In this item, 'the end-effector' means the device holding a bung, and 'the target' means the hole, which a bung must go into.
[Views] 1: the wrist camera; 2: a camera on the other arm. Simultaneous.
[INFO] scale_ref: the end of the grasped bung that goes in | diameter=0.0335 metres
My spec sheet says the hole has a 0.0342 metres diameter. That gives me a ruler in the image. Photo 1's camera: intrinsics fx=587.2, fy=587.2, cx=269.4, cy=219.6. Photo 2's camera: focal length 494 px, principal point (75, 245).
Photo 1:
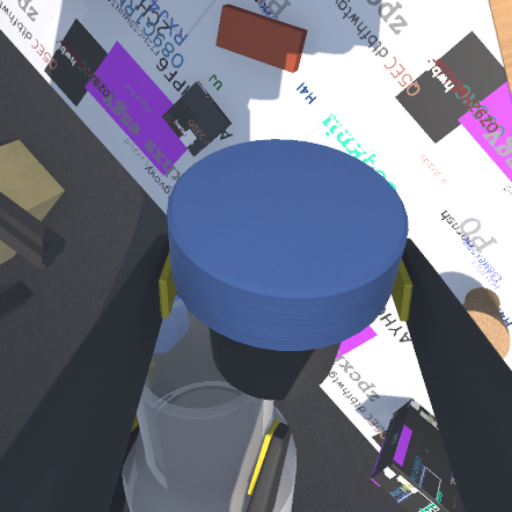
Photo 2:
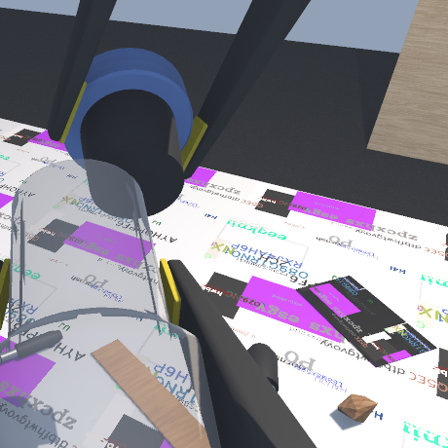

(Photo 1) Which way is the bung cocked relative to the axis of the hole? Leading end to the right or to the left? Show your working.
Leading end at (273, 345)
30 mm back along its center line: (282, 258)
If it were straight, that would be at (278, 258)
The difference has a component of 4.6 px to the right
At about 4.72 px/mm, that's 4.6 / 4.72 = 1.0 mm
Its back end leans asin(1.0 / 30) = 2° that way, so its leading end points to the left
So: Left
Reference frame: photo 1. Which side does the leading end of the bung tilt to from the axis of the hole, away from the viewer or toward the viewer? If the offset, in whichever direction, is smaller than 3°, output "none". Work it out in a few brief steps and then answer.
Leading end at (273, 345)
30 mm back along its center line: (282, 258)
If it were straight, that would be at (278, 258)
The difference has a component of 0.2 px toward the viewer
At about 3.36 px/mm, that's 0.2 / 3.36 = 0.1 mm
Its back end leans asin(0.1 / 30) = 0° that way
So: none
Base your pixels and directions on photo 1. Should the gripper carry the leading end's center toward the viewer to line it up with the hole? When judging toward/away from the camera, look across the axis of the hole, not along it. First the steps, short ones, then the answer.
Photo 1: leading end at (273, 345), hole at (201, 350)
Photo 2: leading end at (136, 185), hole at (77, 209)
Let g be the gap along the axis, d the offset away from photo 1's camera, and s the offset to the right in photo 1
s ≈ 18.2 mm
In photo 1 it looks -0.6 mm out along the axis: 0.6 g + 0.8 d - 0.08 s = -0.6
In photo 2 it looks 5.7 mm out along the axis: 0.71 g - 0.6 d - 0.37 s = 5.7
Solving: g = 11.3 mm, d = -7.4 mm
So: No
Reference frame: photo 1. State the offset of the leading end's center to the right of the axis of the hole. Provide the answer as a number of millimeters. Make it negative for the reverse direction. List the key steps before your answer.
Leading end at (273, 345), hole at (201, 350)
Gap along the axis ≈ 11.2 mm
Pushed straight in, it lands at (272, 372)
Its miss has a component of 70.0 px to the right
Scale that way ≈ 3.84 px/mm
Offset = 70.0 / 3.84 = 18.2 mm
So: 18.2
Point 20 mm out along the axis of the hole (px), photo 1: (198, 300)
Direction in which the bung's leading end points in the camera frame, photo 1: [-0.06, 0.75, 0.66]
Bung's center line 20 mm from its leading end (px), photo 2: (130, 147)
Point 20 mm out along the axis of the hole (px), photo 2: (73, 165)
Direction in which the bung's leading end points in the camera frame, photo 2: [0.03, 0.75, -0.66]
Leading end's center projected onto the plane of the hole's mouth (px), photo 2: (142, 211)
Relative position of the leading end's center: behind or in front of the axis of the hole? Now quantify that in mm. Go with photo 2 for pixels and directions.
4.9 mm behind
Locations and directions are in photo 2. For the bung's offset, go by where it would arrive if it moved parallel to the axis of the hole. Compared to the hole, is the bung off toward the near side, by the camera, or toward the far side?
Toward the far side, 4.9 mm.
